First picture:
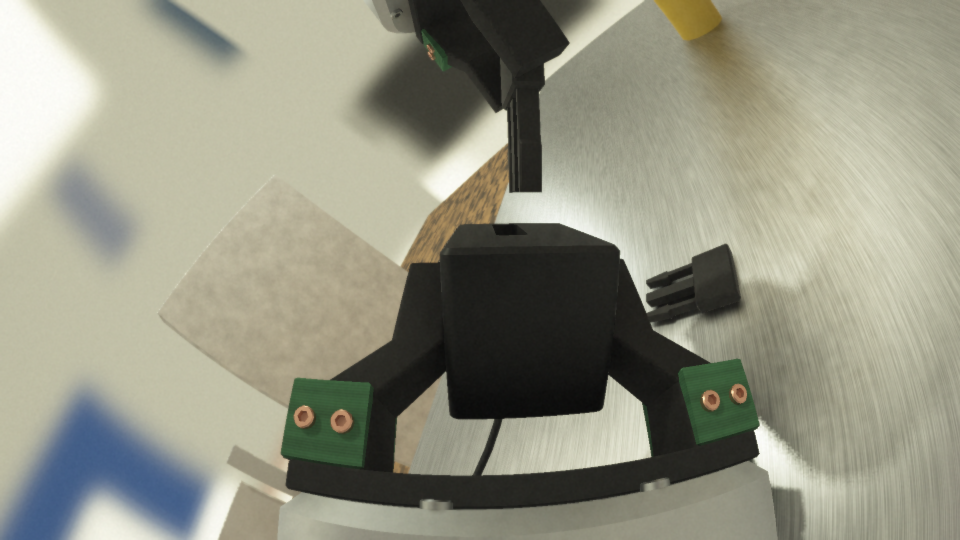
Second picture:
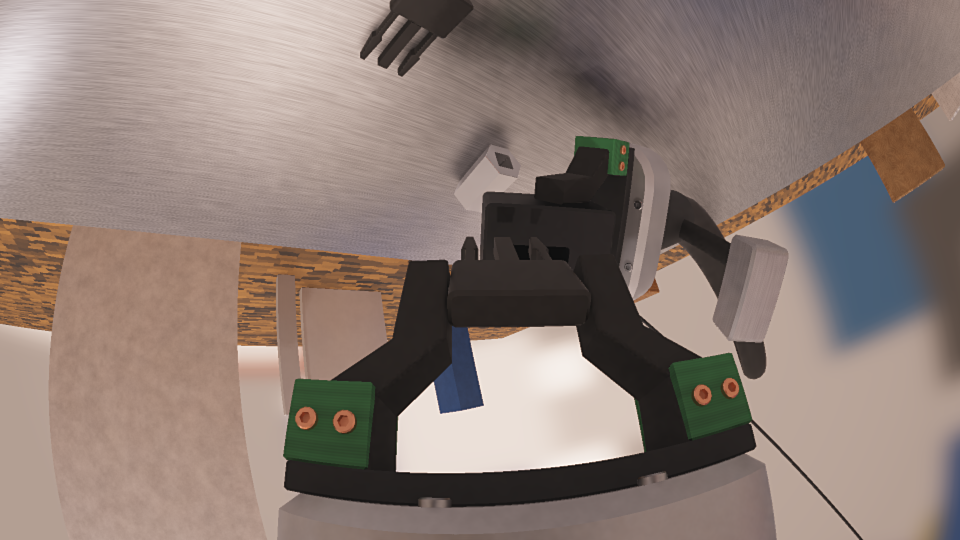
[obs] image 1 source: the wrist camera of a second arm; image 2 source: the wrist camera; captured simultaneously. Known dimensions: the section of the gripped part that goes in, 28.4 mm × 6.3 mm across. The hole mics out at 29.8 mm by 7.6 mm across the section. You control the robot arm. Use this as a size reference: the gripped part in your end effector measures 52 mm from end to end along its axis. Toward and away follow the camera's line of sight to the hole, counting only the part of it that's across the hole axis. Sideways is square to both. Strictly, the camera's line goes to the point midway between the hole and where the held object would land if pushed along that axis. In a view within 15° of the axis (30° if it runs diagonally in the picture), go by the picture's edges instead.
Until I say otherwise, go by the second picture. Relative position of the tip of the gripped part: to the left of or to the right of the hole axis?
Left
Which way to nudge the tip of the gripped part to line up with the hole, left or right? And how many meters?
0.009 m right
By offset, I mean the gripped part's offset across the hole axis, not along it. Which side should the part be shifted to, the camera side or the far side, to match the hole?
The far side, 12 mm.
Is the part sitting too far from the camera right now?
No
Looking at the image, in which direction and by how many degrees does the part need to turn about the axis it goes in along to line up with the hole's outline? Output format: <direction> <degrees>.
clockwise 2.1
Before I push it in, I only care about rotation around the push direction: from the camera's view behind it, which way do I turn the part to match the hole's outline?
Clockwise
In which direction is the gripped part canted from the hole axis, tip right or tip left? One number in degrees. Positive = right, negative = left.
-0.1
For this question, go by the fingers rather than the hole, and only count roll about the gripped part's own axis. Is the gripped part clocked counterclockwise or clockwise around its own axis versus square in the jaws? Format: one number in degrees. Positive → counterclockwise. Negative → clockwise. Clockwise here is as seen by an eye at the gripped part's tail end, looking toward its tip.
-2.3
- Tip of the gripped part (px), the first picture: (523, 192)
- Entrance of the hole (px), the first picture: (507, 228)
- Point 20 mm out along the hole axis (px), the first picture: (506, 155)
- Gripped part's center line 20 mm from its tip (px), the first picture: (522, 129)
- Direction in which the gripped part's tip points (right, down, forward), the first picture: [0.03, 0.97, 0.22]
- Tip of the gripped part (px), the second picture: (501, 244)
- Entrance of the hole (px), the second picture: (533, 254)
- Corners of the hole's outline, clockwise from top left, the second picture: (496, 243), (570, 247), (567, 265), (495, 262)
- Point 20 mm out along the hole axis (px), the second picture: (542, 272)
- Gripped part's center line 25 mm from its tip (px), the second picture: (508, 268)
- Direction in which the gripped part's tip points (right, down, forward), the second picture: [-0.02, -0.35, 0.94]
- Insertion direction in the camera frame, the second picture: [-0.02, -0.35, 0.94]
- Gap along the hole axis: 0.010 m
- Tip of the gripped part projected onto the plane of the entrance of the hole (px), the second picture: (499, 237)
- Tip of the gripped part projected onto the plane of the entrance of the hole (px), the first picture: (524, 224)
